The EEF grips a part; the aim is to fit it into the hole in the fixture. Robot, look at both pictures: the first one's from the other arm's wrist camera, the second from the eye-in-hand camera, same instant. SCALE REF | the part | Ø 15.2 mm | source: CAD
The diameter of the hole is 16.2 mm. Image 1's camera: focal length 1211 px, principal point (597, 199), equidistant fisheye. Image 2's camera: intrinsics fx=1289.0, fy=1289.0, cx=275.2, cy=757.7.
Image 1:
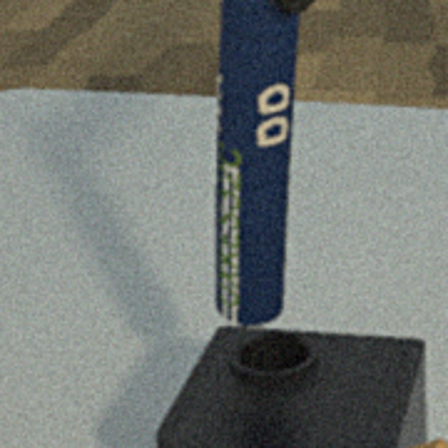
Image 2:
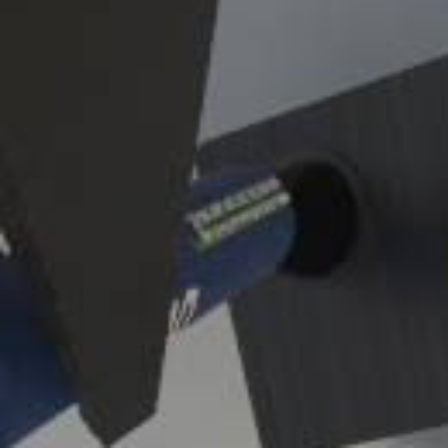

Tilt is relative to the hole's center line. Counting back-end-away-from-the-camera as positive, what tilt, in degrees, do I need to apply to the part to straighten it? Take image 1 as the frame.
12 degrees
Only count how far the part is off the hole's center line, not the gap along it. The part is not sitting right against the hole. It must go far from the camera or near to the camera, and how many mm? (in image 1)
Near to the camera, by 2 mm.
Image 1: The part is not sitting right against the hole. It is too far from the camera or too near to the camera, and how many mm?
Too far from the camera, by 2 mm.
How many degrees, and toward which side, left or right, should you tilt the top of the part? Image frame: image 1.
4 degrees, left
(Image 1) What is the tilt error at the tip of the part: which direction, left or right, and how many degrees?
Left, 4°
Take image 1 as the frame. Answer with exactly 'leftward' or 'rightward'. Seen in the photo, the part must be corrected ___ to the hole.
rightward
